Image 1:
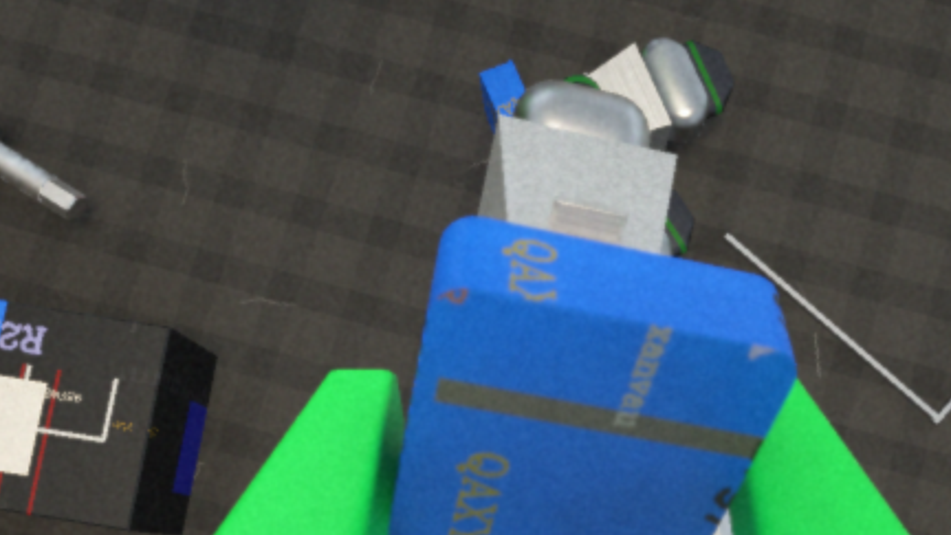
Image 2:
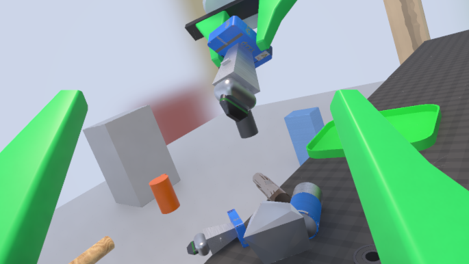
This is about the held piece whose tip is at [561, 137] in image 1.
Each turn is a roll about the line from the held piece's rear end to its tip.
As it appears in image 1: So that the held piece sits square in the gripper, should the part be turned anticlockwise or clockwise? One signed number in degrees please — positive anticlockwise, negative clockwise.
14
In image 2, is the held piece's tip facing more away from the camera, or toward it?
toward
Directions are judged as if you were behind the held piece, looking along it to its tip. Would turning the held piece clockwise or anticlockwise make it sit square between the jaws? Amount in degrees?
anticlockwise, 14 deg
